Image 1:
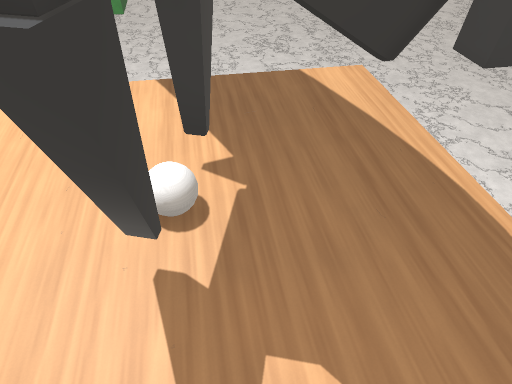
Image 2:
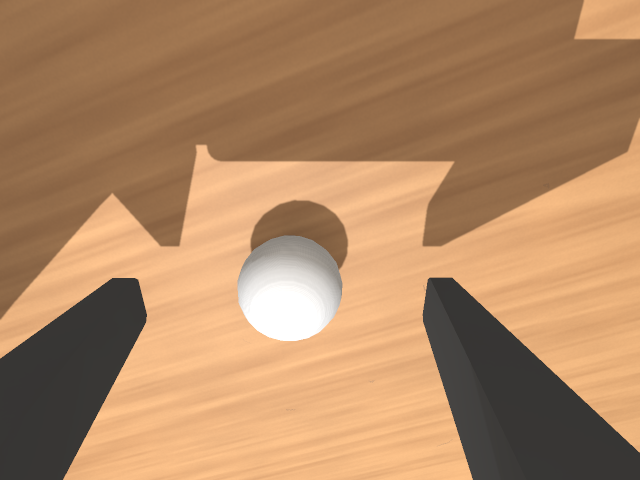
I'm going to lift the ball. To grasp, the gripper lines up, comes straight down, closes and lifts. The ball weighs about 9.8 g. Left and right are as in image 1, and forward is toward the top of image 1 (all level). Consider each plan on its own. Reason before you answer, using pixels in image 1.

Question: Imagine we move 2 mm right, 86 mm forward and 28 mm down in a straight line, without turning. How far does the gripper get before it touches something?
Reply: Path of the gripper's tip: (174, 175) to (201, 129)
Height above the table: 26 mm to -1 mm
After 25 mm, a finger hits the ball at (163, 204).
Answer: About 25 mm

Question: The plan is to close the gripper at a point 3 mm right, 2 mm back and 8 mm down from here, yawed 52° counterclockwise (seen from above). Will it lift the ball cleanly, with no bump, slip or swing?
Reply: Open fingertips: (147, 156) and (226, 228)
Their height above the table: 18 mm
Way in: clear.
The fingers overlap it by 14 mm from their tips.
Width at the pads: 30 mm
Once gripped, the pads press on it about 10° from head-on.
Weight: about 9.8 g
Center of mass: (170, 189), 4 mm horizontally from the middle of where it's gripped
The pads can hold that.
Answer: Yes

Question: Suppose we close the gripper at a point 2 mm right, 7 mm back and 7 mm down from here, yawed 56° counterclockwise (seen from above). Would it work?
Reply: Open fingertips: (139, 162) and (226, 232)
Their height above the table: 19 mm
Way in: clear.
The fingers overlap it by 13 mm from their tips.
Width at the pads: 30 mm
Once gripped, the pads press on it about 10° from head-on.
Weight: about 9.8 g
Center of mass: (170, 189), 1 mm horizontally from the middle of where it's gripped
The pads can hold that.
Answer: Yes

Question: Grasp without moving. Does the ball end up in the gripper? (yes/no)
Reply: Open fingertips: (147, 229) and (195, 135)
Their height above the table: 26 mm
Way in: clear.
The fingers overlap it by 5 mm from their tips.
They meet a corner or a slope.
That's too steep for friction to hold.
Answer: no
